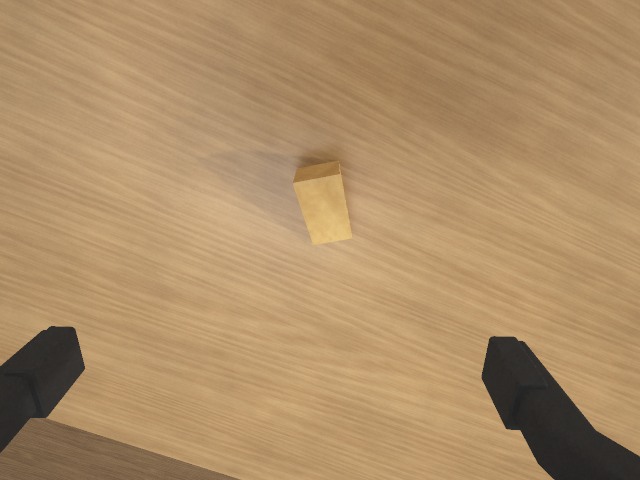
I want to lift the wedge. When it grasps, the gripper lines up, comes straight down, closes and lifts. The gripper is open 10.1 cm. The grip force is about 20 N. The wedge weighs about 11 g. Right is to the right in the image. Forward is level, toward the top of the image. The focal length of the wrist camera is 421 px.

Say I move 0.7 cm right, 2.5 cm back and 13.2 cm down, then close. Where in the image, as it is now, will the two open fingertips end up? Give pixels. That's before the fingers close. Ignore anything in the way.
(229, 238) and (409, 241)

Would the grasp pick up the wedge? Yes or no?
No
